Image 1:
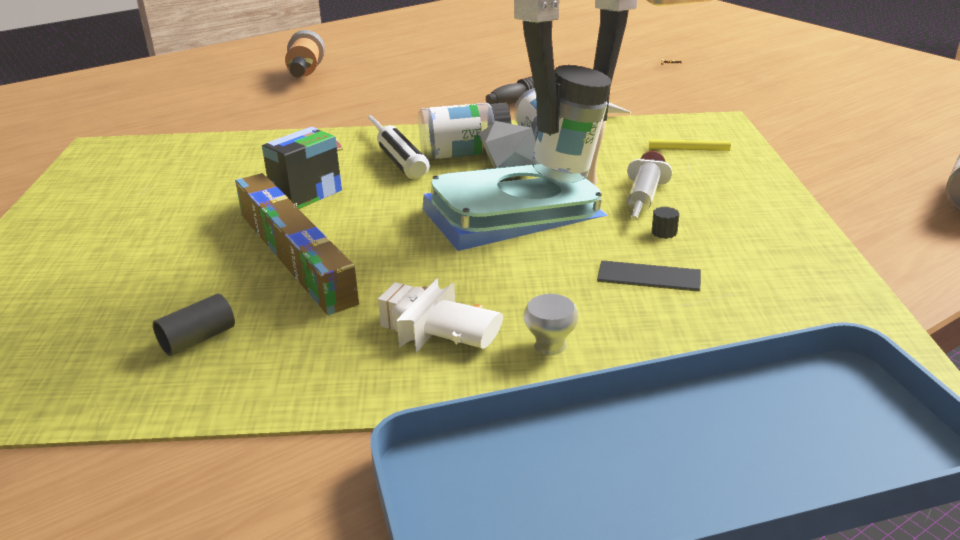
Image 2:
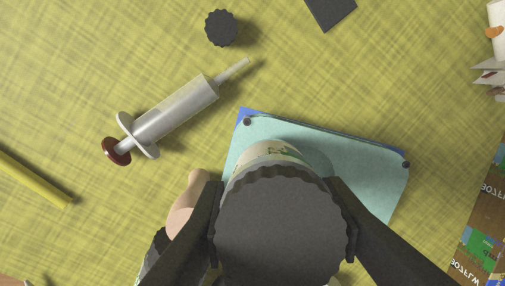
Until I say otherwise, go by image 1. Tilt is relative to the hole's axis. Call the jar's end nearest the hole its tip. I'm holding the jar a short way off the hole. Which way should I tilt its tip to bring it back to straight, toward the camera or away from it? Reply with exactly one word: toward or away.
toward

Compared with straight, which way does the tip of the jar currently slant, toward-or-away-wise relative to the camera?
Away from the camera

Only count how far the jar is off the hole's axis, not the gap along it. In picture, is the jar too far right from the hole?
Yes

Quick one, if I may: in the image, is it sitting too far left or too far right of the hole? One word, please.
right

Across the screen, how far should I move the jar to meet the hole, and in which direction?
18.0 mm to the left

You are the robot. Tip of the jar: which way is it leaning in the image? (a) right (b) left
b

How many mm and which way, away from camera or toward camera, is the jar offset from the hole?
5.5 mm away from the camera.

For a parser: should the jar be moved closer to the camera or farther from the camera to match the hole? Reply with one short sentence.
It should be moved closer to the camera.

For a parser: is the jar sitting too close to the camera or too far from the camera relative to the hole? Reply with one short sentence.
It is too far from the camera.
